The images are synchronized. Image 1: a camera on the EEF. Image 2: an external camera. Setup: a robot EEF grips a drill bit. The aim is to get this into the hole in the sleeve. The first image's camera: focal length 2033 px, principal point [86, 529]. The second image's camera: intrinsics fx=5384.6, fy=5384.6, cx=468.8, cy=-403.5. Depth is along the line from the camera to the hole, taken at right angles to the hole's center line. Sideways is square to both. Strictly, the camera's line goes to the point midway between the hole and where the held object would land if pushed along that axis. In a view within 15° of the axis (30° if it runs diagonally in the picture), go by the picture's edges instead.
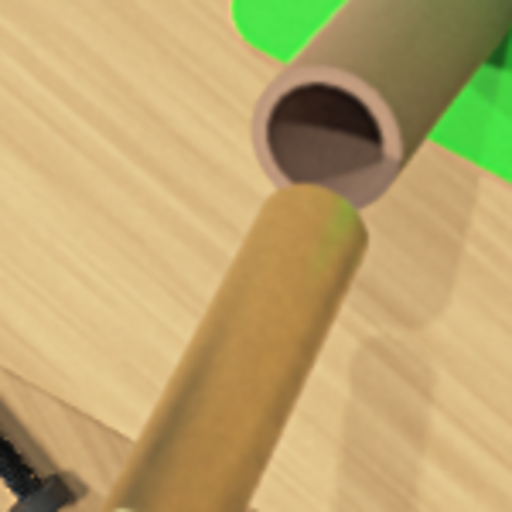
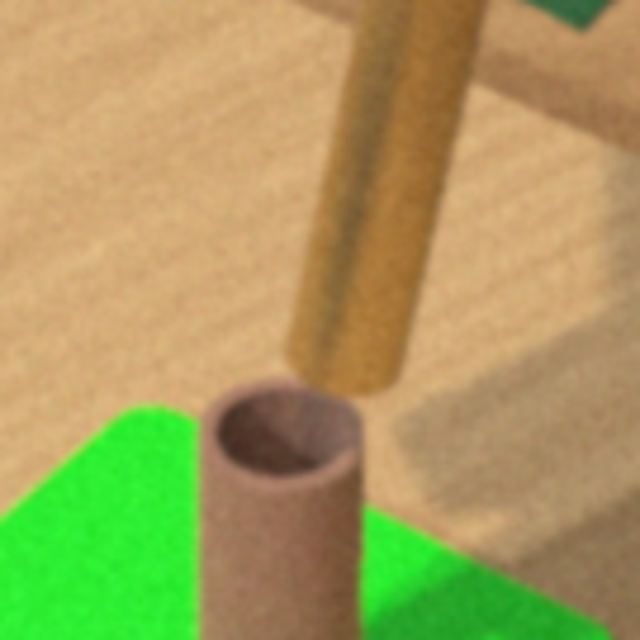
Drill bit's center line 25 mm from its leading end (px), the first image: [198, 460]
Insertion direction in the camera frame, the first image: [0.43, -0.55, 0.71]
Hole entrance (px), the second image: [281, 433]
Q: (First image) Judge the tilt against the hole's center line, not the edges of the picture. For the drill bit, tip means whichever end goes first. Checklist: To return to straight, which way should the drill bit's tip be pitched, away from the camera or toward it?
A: The tip should be pitched 5° away from the camera.
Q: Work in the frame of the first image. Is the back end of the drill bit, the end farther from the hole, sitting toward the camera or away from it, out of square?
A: Away from it
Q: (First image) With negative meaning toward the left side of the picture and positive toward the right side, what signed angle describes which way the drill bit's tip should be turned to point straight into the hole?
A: +8°
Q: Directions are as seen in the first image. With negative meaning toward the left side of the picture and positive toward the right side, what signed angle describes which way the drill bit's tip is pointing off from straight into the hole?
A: -8°
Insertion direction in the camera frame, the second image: [-0.02, 0.84, 0.54]
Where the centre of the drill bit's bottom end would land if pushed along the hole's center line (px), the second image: [340, 429]
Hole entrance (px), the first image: [324, 141]
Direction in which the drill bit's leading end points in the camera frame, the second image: [-0.19, 0.84, 0.51]
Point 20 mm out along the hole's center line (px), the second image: [282, 200]
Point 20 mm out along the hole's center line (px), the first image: [215, 270]
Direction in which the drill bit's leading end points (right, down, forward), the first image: [0.37, -0.68, 0.63]
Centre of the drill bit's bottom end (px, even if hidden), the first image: [315, 225]
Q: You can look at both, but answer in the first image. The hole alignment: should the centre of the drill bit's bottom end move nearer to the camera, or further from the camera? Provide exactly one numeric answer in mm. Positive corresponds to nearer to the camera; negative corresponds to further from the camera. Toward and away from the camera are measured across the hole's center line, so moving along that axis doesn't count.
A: 2
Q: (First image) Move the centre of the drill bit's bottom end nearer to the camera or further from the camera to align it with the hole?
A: Nearer
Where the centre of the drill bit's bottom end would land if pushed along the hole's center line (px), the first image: [342, 191]
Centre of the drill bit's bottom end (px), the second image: [341, 367]
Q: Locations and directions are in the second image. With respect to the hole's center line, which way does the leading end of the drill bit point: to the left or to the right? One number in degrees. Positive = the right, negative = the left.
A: -9
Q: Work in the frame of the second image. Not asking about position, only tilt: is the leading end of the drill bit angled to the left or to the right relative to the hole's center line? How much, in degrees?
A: Left, 9°
